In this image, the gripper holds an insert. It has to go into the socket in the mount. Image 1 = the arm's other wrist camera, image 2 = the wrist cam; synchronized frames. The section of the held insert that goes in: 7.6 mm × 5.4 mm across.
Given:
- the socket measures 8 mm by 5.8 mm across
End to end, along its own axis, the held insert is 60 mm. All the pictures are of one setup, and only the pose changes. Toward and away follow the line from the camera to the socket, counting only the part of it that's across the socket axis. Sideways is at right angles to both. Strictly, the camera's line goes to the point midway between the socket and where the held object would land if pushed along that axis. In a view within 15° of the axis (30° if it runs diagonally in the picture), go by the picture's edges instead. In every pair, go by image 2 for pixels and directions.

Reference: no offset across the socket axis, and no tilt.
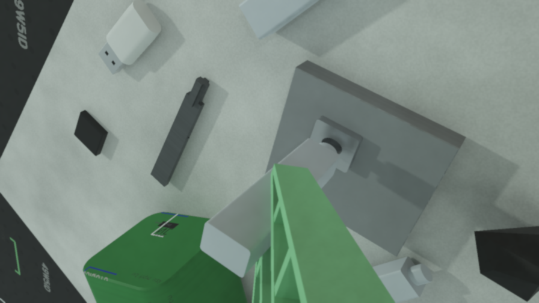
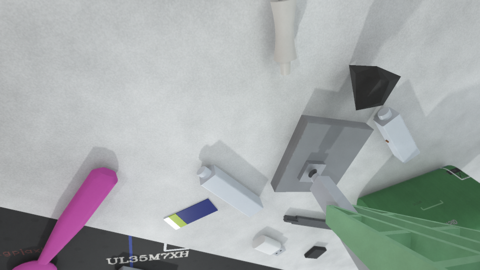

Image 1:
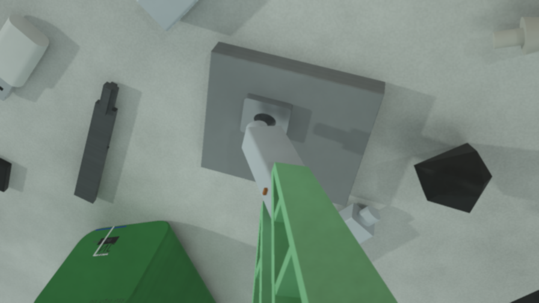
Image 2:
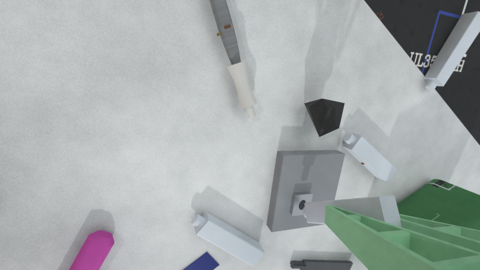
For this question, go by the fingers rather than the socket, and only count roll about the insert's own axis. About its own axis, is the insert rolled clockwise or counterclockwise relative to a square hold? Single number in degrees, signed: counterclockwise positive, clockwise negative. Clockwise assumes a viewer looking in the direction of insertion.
1

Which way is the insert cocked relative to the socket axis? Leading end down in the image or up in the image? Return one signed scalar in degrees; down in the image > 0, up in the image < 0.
27
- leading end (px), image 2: [305, 212]
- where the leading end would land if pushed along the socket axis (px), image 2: [300, 207]
